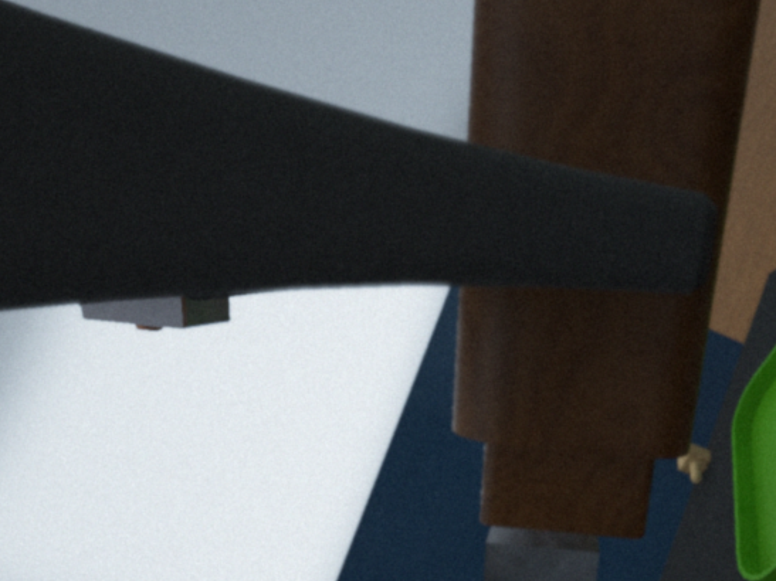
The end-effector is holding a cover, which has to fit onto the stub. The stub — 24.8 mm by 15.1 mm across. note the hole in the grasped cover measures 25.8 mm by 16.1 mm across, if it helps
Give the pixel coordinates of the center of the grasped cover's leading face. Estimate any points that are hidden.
[563, 495]
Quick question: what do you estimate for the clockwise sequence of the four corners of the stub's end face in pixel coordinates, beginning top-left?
[503, 485], [593, 494], [599, 552], [486, 542]
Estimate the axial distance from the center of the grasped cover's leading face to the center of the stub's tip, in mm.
3.5 mm
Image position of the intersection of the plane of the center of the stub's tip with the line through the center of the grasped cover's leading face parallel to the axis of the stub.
[561, 517]
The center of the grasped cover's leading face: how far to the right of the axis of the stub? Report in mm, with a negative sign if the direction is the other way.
+2.3
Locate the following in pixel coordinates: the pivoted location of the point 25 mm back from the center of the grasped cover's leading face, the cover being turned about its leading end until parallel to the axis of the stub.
[580, 324]
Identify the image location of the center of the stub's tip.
[546, 515]
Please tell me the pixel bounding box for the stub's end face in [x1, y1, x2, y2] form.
[486, 485, 599, 552]
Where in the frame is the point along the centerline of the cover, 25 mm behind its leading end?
[580, 324]
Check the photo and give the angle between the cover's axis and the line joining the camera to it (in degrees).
72°
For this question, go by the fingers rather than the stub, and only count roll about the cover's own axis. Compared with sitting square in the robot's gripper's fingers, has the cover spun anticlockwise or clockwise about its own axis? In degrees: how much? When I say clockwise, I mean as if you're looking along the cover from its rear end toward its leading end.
Clockwise, 1°
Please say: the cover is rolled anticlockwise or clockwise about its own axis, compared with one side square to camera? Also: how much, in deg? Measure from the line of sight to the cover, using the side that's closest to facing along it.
Anticlockwise, 2°
